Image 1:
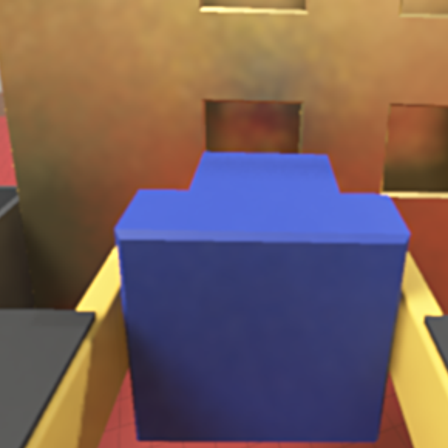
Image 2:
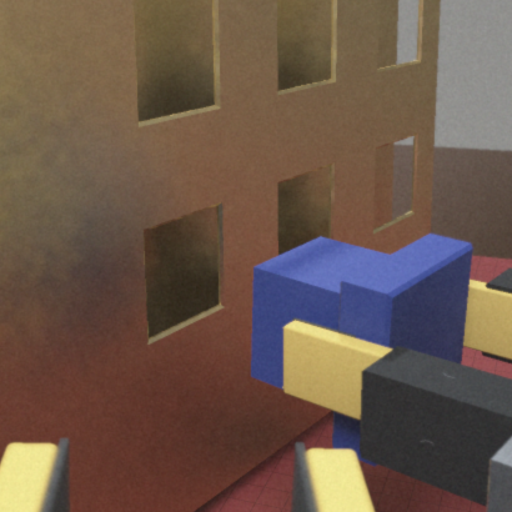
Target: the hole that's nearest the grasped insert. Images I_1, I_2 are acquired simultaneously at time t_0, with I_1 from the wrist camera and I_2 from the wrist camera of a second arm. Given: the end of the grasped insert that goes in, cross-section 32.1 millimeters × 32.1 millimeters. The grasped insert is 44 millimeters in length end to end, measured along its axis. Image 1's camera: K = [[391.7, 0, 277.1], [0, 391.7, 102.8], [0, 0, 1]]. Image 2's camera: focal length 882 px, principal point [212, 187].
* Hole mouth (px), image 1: [252, 148]
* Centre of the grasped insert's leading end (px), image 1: [264, 207]
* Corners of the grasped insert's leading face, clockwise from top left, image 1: [203, 152], [326, 155], [319, 258], [206, 256]
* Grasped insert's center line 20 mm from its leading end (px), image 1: [263, 256]
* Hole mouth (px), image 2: [186, 271]
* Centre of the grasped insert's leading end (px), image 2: [286, 304]
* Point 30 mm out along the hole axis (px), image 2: [266, 293]
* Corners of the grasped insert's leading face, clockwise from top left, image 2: [253, 267], [320, 236], [315, 337], [250, 376]
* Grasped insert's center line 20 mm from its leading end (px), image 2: [347, 324]
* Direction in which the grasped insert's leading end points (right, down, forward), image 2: [-0.77, -0.19, 0.61]
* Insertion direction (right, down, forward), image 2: [-0.77, -0.15, 0.63]
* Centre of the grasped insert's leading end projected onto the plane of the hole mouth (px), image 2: [197, 279]
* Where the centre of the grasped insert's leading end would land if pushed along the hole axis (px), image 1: [265, 159]
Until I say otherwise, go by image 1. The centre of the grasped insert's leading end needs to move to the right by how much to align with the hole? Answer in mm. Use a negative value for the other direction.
-5
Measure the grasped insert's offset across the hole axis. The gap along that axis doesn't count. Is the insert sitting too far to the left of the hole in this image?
No
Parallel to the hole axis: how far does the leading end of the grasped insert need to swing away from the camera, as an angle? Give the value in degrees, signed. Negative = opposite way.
+2.2
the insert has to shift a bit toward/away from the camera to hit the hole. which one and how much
toward, 4 mm
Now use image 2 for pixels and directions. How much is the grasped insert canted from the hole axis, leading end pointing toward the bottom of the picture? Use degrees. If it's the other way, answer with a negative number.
-1.9
